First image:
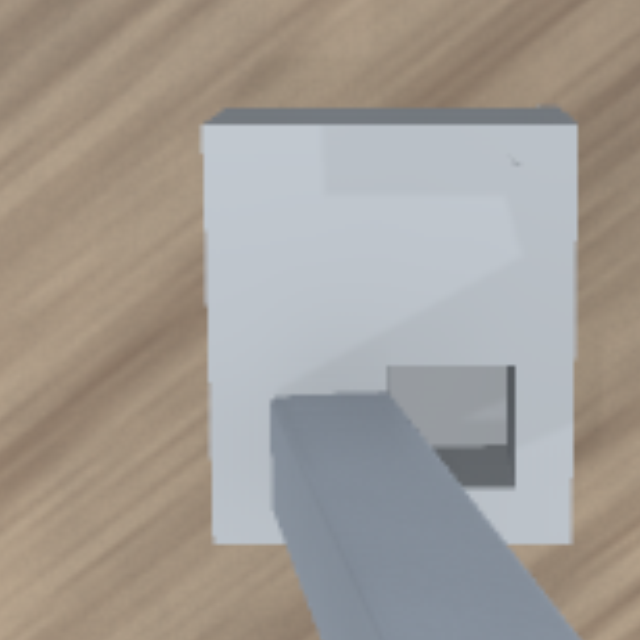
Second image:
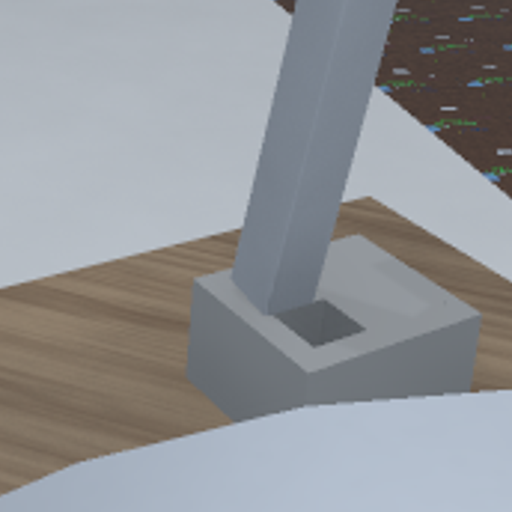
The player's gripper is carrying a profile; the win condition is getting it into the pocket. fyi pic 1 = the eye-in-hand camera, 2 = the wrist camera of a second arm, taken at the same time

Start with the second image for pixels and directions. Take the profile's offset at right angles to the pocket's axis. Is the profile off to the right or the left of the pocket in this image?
The left
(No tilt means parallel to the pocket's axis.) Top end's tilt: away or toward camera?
toward
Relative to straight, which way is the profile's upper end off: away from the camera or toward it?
Its upper end is off toward the camera.
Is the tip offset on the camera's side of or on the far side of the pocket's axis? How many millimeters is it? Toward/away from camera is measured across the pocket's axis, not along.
9 mm to the far side
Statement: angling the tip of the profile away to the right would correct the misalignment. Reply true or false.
true
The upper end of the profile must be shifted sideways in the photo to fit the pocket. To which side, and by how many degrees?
Left, 7°
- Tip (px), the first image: [332, 453]
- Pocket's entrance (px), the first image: [452, 428]
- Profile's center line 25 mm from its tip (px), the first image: [364, 512]
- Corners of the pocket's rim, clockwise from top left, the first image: [388, 366], [516, 366], [514, 488], [389, 489]
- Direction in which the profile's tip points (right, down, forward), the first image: [-0.19, -0.19, 0.96]
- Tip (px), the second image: [271, 289]
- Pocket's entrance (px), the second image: [319, 322]
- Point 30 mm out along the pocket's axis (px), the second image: [332, 203]
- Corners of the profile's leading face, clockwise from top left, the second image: [228, 277], [278, 263], [315, 302], [264, 316]
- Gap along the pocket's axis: 2 mm
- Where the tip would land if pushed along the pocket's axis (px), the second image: [271, 295]
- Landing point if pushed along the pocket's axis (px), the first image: [332, 450]
